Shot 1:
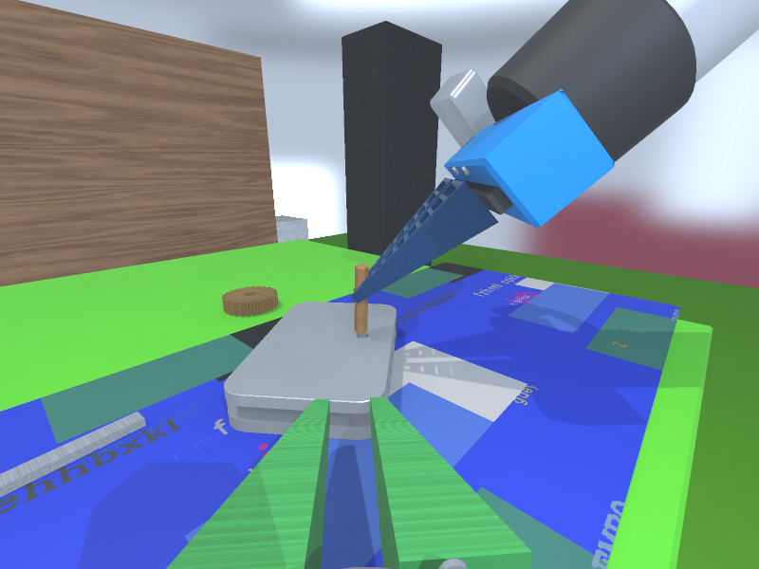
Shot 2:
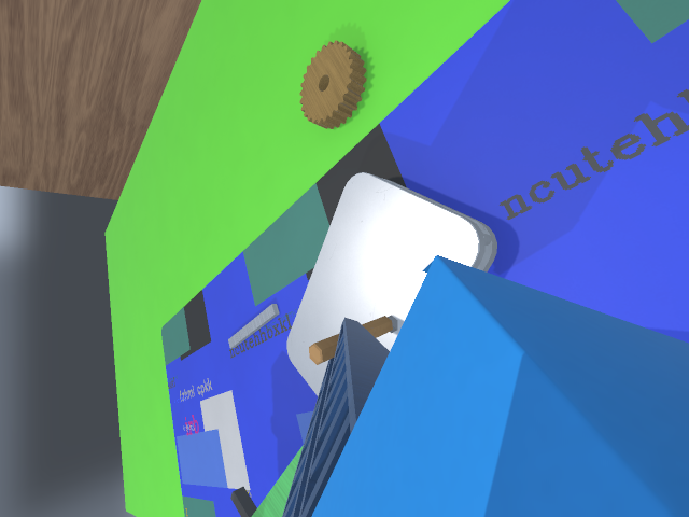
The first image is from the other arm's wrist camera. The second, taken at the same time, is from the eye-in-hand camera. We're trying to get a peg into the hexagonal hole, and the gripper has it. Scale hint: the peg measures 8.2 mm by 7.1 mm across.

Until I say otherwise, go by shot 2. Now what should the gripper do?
Swing the peg's rear end 6° up in the image and 3° closer to the camera, pivoting on its tip. Turn it 2° clockwise, as seen from its rear end. Shift the peg 1 mm down in the image. Then guide it straight in.

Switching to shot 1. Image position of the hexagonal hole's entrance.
x=362, y=335

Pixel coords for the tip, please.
x=360, y=331

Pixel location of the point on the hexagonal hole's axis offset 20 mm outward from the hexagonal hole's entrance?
x=361, y=305

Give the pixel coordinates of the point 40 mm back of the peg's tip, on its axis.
x=361, y=271

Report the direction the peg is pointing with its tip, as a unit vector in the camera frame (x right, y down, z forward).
[-0.03, 0.90, 0.42]

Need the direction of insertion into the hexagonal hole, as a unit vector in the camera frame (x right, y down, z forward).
[0.00, 0.94, 0.33]

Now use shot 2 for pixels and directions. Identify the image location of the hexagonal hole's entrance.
x=391, y=324

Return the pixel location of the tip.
x=386, y=324

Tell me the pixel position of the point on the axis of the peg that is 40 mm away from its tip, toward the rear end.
x=322, y=351

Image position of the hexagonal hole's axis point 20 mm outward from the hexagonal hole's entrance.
x=363, y=331

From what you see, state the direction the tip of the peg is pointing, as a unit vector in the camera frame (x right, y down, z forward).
[0.69, -0.10, 0.72]

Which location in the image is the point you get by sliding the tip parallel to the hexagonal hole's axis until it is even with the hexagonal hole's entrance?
x=390, y=323

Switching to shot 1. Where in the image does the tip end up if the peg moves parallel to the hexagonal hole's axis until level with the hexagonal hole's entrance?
x=361, y=335
